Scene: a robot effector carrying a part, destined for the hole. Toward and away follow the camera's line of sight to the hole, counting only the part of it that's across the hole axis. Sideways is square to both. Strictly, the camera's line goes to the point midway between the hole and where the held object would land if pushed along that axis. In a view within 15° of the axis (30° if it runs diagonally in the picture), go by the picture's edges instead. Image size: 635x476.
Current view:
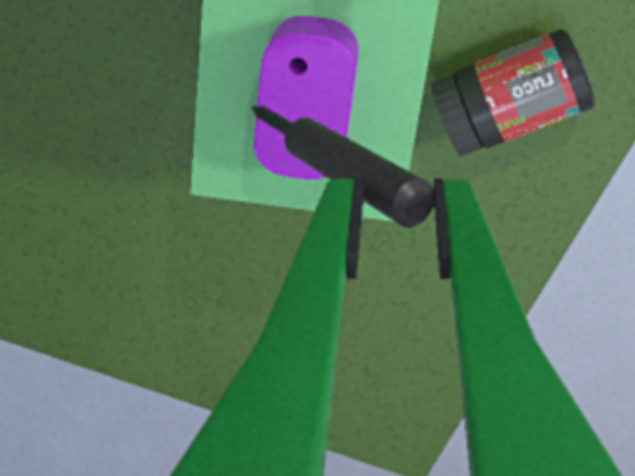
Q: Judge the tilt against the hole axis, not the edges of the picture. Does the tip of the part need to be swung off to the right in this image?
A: Yes.

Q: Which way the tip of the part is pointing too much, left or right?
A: It points too much to the left.

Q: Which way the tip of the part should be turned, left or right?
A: It should be turned to the right.

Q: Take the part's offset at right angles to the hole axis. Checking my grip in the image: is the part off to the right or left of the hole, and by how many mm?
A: Left, 8.8 mm

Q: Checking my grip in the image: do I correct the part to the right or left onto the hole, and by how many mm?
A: Right, 8.8 mm

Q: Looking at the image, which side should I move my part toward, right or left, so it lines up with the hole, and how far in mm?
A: Right, 8.8 mm

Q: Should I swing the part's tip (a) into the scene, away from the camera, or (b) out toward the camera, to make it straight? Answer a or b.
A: b

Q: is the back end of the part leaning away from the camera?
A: no
